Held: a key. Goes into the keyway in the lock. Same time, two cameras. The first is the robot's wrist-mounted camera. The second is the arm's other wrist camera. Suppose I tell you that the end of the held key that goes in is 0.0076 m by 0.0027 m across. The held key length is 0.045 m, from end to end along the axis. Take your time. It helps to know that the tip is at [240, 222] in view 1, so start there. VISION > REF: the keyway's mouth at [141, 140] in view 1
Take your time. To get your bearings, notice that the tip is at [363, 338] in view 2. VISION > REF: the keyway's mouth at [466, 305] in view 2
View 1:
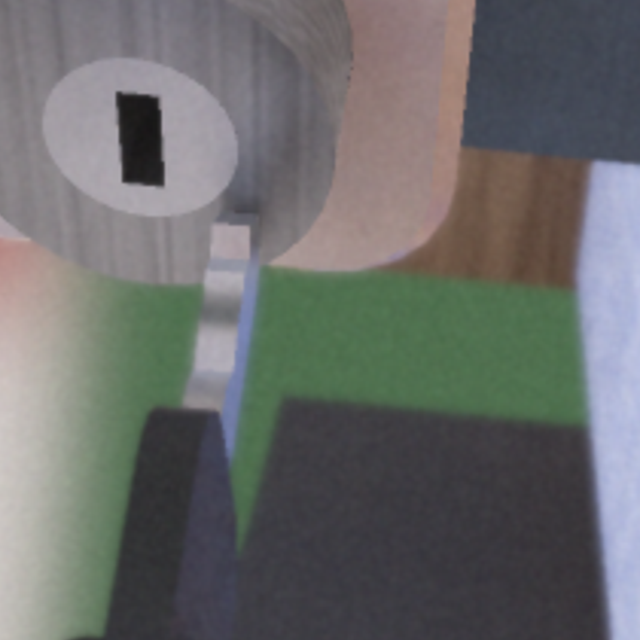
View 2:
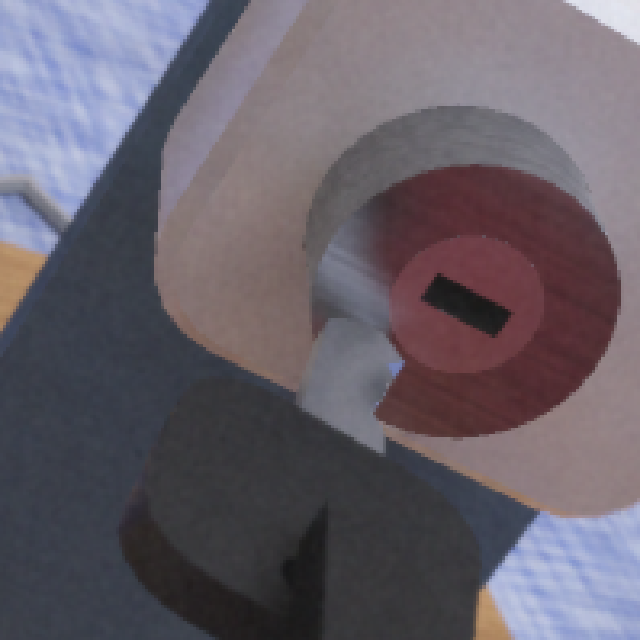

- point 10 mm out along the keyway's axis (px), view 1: [114, 234]
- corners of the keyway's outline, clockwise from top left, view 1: [115, 90], [160, 95], [165, 187], [122, 182]
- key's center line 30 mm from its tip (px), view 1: [181, 596]
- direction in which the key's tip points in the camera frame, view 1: [0.07, -0.88, 0.47]
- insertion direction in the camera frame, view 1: [0.06, -0.76, 0.64]
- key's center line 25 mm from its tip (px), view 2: [325, 483]
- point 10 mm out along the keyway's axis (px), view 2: [481, 367]
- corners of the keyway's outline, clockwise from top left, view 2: [437, 272], [513, 312], [494, 338], [418, 299]
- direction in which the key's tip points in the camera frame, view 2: [0.08, -0.26, 0.96]
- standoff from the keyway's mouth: 0.4 mm
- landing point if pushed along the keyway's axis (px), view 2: [363, 335]
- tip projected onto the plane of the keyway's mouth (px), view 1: [241, 219]
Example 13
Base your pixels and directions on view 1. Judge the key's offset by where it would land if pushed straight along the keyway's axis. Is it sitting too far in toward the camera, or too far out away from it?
Too far out away from it
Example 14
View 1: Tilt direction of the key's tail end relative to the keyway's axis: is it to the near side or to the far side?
far side
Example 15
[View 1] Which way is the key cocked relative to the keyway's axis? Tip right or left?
left
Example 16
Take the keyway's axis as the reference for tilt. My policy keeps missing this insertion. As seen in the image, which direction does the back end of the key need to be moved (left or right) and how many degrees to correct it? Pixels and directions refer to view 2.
Right, 9 degrees
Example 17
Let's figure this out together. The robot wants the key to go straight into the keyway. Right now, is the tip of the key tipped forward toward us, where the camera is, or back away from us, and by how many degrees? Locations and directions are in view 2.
Back away from us, 8 degrees.
